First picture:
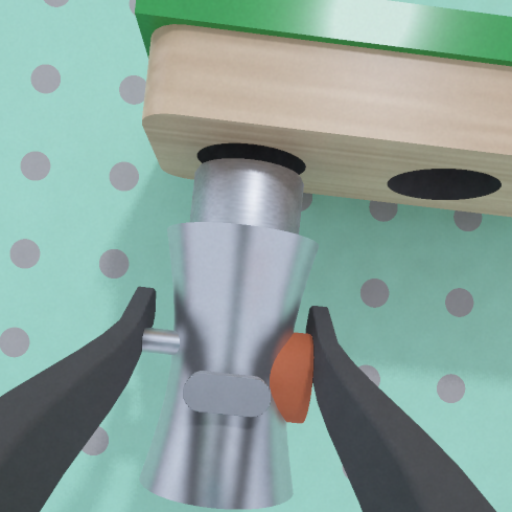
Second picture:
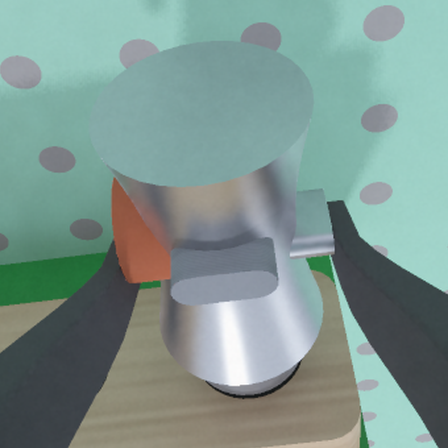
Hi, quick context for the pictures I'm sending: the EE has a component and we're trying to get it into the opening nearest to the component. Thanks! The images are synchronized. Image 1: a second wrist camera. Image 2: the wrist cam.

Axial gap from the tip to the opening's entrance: 3.3 mm
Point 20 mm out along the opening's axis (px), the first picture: [241, 255]
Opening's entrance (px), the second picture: [248, 347]
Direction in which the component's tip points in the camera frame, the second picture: [0.12, 0.70, 0.70]
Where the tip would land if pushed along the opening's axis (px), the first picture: [251, 160]
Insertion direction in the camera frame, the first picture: [0.11, -0.99, 0.02]
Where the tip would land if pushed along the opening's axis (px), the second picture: [249, 353]
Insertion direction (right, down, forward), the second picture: [0.12, 0.71, 0.70]
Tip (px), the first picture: [250, 176]
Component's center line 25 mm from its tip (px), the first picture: [237, 293]
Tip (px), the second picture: [247, 345]
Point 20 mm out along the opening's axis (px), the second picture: [237, 292]
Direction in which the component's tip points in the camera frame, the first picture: [0.11, -0.99, 0.03]
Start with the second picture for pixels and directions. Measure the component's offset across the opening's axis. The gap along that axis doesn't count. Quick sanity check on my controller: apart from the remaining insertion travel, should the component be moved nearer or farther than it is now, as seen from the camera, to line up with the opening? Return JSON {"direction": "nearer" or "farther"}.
{"direction": "farther"}
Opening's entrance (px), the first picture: [251, 163]
